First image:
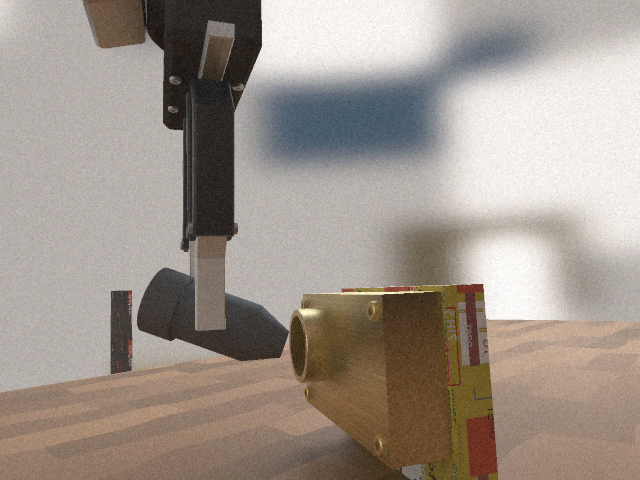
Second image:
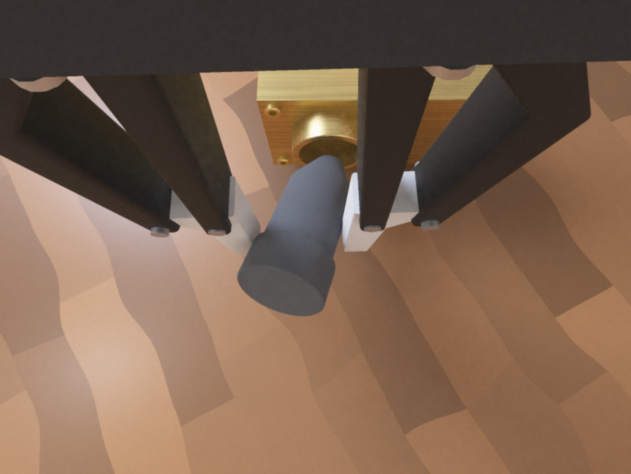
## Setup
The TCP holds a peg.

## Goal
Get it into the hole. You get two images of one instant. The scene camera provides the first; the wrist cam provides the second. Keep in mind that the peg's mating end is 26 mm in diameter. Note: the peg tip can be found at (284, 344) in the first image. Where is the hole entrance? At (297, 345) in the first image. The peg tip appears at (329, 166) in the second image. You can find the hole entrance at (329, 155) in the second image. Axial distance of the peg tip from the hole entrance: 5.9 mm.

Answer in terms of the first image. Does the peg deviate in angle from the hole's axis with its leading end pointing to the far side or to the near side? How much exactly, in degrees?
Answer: Near side, 14°
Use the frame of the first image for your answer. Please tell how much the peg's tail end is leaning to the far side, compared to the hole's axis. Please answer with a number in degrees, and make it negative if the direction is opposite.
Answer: 14
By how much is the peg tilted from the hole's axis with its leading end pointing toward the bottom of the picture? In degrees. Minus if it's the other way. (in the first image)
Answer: 23
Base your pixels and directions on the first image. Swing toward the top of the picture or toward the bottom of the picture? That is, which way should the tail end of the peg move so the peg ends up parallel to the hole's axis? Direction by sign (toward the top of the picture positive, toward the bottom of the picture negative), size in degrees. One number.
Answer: -23
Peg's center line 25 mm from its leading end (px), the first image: (231, 325)
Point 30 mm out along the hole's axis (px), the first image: (229, 351)
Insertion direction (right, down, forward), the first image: [0.95, -0.01, 0.30]
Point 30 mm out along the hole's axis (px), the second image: (330, 222)
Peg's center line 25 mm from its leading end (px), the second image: (312, 209)
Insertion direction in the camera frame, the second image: [0.00, -0.97, 0.26]
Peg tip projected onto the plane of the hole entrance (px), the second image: (329, 154)
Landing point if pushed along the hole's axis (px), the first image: (297, 343)
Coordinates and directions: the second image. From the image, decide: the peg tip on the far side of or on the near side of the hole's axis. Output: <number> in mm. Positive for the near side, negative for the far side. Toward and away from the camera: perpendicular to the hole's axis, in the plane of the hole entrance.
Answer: 1
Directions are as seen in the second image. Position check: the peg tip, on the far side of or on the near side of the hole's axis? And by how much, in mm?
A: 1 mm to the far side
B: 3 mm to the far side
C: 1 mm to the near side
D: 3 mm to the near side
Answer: C
